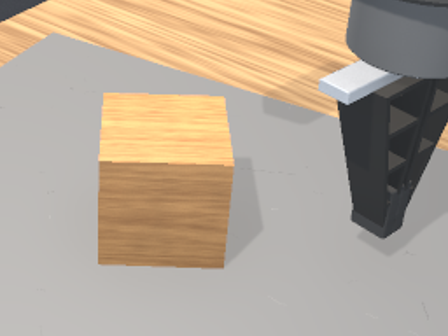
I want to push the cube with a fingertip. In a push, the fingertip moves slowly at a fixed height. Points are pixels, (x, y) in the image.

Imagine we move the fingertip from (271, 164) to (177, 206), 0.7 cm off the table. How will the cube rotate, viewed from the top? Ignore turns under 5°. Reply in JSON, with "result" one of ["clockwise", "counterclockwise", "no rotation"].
{"result": "counterclockwise"}
